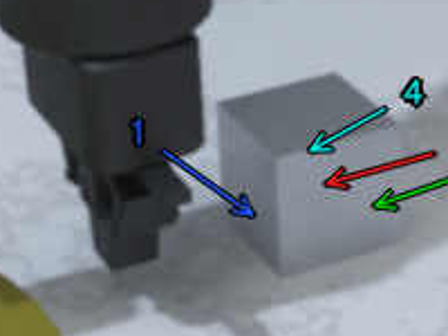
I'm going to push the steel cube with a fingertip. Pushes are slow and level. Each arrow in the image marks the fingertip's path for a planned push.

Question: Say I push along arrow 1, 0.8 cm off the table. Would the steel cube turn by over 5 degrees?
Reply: Yes
